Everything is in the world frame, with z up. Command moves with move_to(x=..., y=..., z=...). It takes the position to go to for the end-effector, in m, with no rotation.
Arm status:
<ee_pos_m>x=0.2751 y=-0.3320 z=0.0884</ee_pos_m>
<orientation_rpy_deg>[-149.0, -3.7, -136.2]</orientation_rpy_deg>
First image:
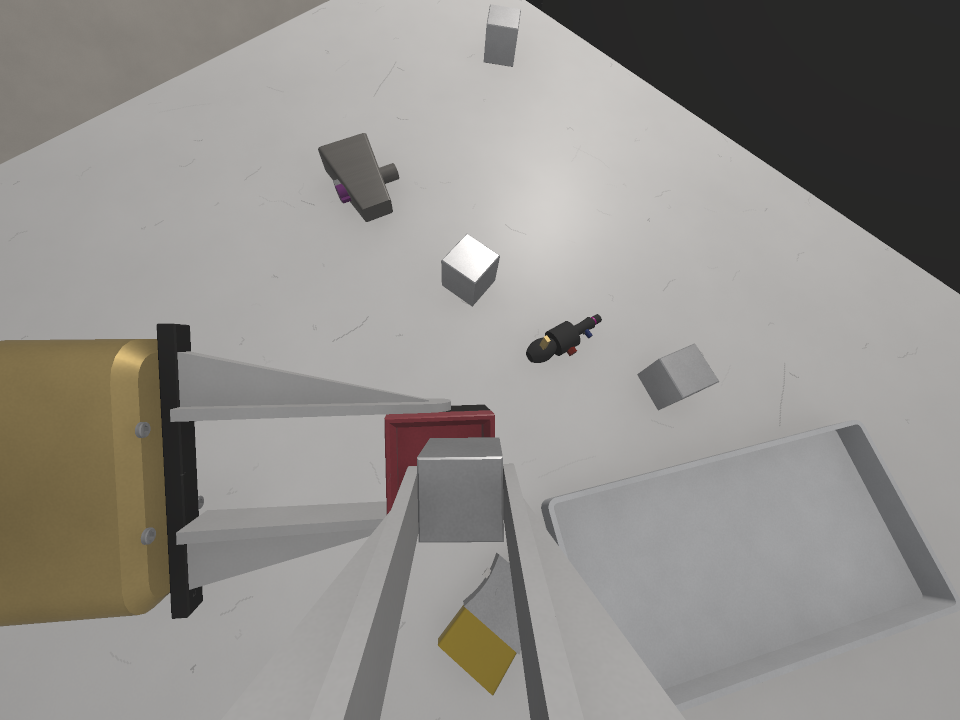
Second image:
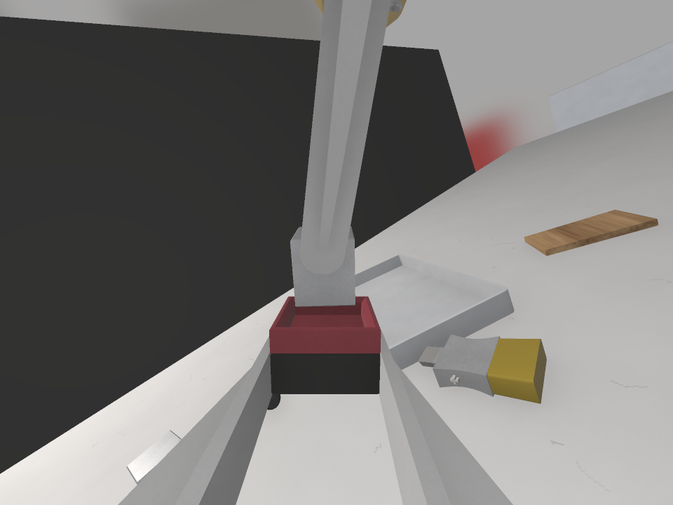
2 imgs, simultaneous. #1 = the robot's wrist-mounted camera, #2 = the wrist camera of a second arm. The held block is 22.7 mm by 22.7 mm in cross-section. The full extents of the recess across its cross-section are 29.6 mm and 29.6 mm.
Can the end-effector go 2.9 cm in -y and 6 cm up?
move_to(x=0.2751, y=-0.3610, z=0.1484)
